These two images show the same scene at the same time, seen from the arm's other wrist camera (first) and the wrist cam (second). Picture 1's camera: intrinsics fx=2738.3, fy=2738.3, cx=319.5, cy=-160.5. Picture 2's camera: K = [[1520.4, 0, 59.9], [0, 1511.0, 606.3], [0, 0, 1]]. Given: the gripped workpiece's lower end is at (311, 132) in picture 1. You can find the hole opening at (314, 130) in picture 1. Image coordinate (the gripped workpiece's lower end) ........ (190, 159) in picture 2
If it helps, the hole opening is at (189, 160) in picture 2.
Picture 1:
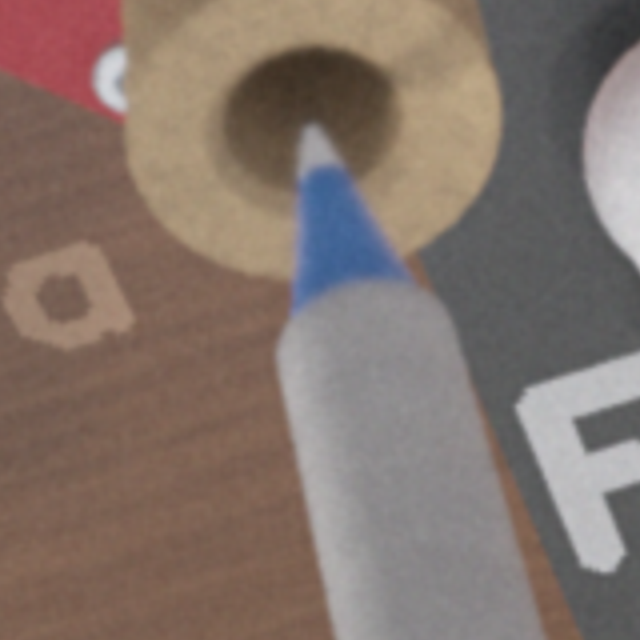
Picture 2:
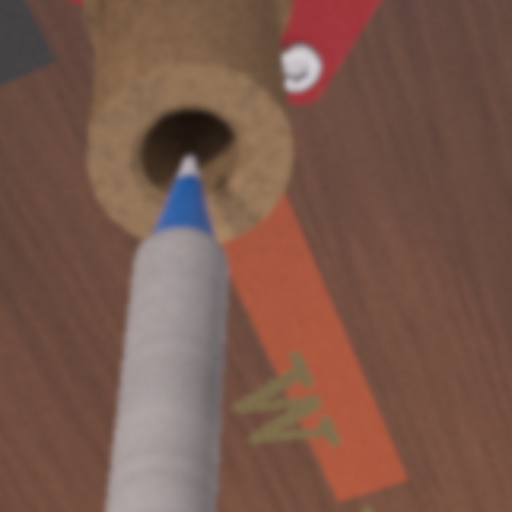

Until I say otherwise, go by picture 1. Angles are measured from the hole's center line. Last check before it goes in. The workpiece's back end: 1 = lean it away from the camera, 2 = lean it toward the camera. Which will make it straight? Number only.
2
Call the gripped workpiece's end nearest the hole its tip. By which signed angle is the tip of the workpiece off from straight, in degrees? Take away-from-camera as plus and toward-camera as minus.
-4°
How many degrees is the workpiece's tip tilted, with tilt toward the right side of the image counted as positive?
-5°
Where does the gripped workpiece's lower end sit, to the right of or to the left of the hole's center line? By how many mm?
0 mm
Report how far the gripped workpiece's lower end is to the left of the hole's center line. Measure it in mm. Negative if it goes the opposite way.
0
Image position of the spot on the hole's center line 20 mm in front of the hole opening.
(345, 380)
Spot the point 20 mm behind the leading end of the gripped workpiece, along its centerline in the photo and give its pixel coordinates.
(379, 399)
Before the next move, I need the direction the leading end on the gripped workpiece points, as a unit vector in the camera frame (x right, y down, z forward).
[-0.16, -0.54, 0.82]
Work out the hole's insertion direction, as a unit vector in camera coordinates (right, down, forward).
[-0.08, -0.49, 0.87]
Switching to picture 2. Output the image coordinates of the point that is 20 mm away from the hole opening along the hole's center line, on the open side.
(191, 274)
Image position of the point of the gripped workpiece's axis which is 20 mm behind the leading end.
(179, 291)
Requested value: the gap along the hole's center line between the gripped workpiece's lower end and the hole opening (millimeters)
0
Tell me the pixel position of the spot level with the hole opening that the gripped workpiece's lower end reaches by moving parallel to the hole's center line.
(190, 158)
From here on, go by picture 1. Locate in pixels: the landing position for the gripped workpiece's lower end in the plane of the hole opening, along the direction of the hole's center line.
(311, 130)
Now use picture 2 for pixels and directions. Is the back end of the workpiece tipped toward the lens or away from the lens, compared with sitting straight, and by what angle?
Away from the lens, 5°
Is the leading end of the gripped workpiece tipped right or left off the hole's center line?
right
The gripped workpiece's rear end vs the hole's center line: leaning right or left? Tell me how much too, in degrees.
3° left
